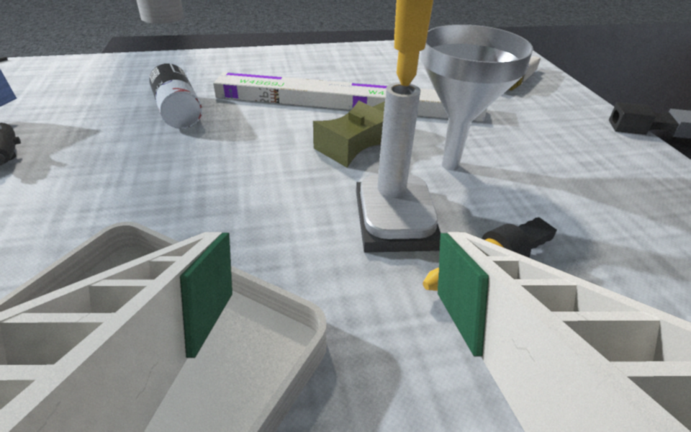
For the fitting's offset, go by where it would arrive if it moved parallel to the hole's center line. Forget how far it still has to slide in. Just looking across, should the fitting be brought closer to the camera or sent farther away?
closer
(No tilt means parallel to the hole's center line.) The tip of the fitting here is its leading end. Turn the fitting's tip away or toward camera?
toward
